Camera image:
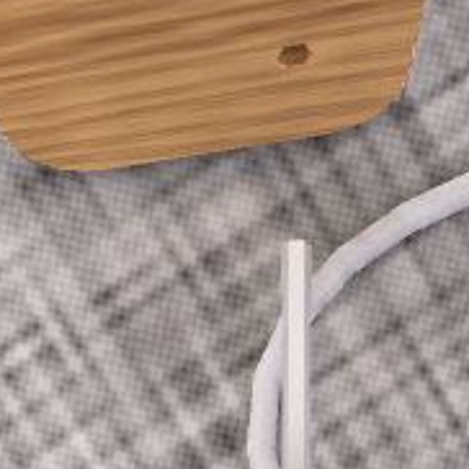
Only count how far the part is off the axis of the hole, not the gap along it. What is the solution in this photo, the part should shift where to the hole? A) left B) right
B

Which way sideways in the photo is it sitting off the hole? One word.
left

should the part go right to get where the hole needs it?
yes

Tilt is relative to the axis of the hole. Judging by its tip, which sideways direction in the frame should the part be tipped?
Left

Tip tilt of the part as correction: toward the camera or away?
As correction, the tip should be tilted 2° away from the camera.

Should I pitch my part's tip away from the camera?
Yes.

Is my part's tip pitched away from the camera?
No.
